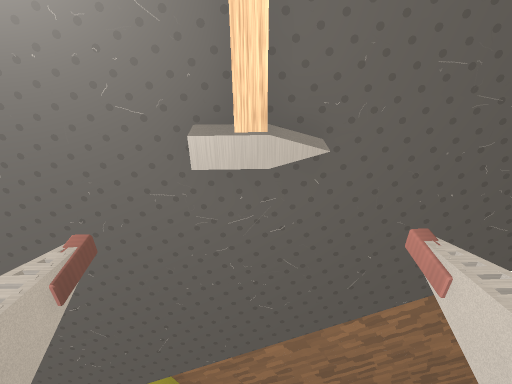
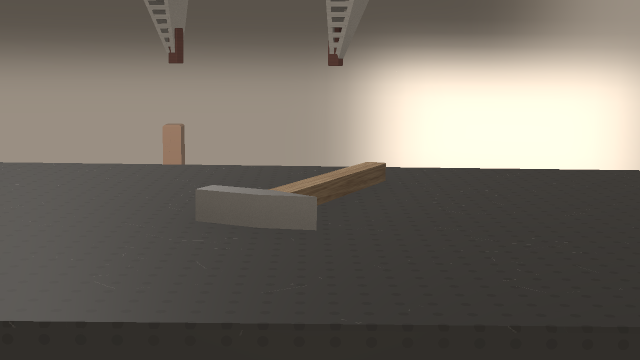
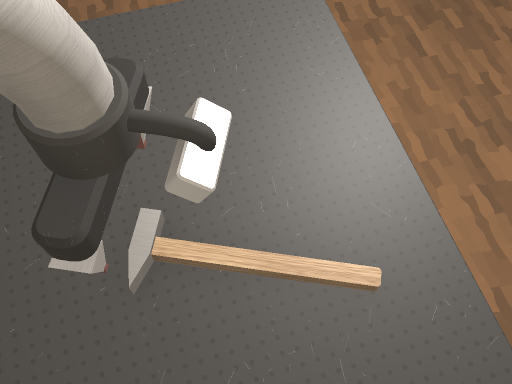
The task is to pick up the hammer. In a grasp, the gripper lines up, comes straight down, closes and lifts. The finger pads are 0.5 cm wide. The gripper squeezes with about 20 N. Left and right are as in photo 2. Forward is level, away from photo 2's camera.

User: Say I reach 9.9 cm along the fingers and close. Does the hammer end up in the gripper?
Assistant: Yes
